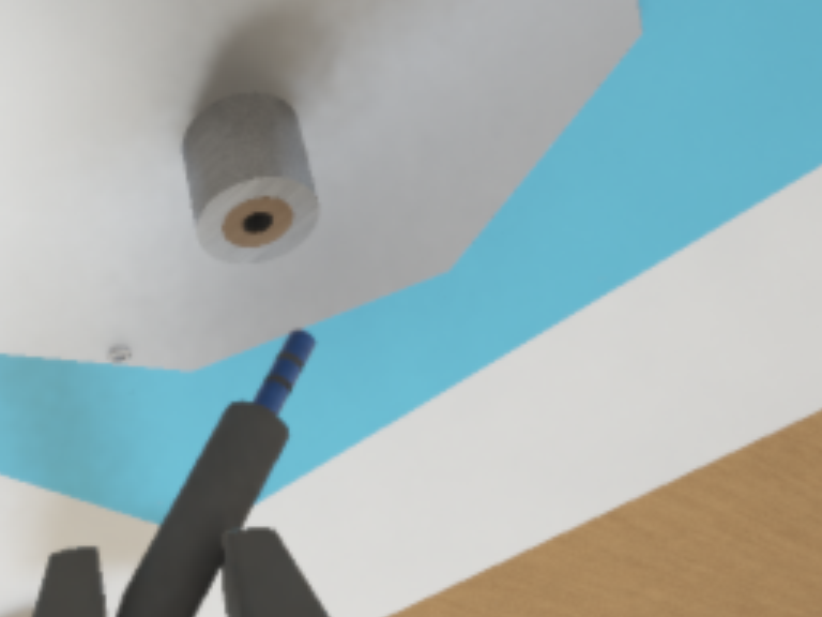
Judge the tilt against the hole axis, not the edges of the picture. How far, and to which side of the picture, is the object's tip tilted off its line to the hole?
32° to the right
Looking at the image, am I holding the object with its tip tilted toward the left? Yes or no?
No
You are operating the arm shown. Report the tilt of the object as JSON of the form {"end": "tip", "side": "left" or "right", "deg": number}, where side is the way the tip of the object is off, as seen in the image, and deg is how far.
{"end": "tip", "side": "right", "deg": 32}
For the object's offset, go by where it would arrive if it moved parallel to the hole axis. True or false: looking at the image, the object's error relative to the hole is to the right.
True
